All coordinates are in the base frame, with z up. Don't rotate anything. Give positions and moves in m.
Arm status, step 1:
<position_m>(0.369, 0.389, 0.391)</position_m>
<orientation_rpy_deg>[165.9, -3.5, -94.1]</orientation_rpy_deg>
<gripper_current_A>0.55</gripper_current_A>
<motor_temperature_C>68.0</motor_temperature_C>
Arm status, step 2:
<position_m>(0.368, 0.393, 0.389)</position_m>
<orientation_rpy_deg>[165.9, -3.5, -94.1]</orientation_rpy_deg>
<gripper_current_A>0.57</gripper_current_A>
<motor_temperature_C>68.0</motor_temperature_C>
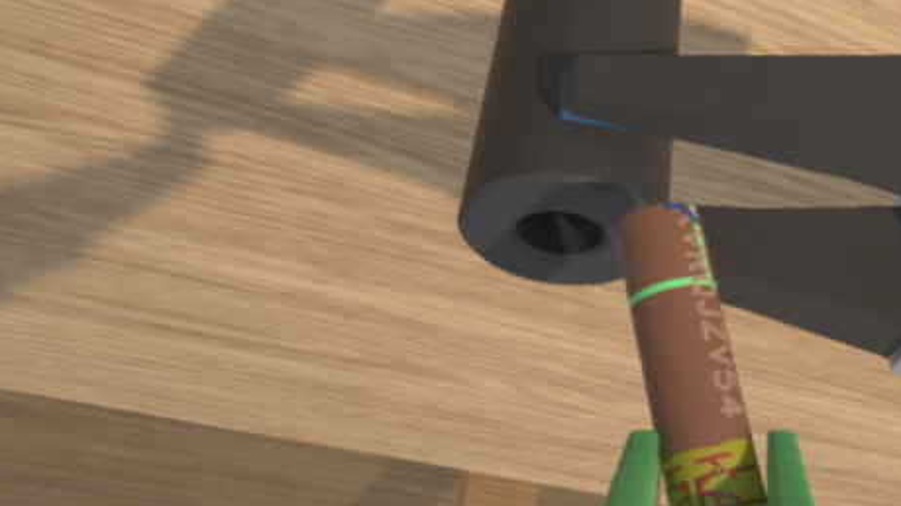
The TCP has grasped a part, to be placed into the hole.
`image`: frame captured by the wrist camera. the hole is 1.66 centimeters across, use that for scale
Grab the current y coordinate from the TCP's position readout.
0.393 m

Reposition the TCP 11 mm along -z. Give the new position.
(0.368, 0.393, 0.378)
